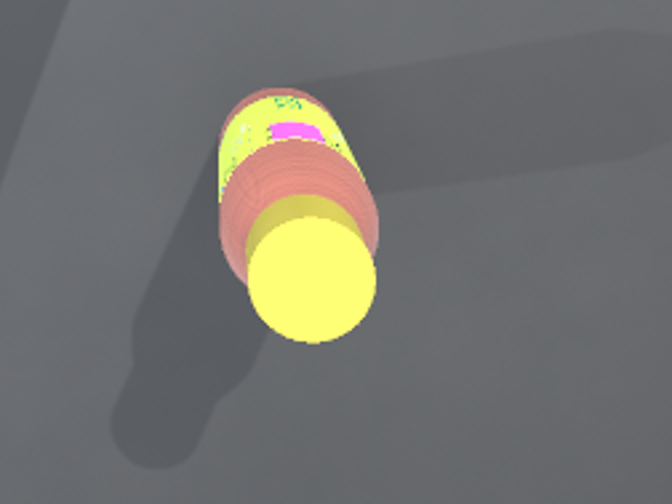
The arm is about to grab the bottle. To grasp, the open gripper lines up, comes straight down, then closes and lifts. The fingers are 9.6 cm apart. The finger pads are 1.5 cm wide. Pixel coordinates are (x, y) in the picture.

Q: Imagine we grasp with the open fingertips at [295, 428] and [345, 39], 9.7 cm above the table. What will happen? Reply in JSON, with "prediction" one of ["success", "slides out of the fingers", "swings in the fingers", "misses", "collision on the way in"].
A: {"prediction": "success"}
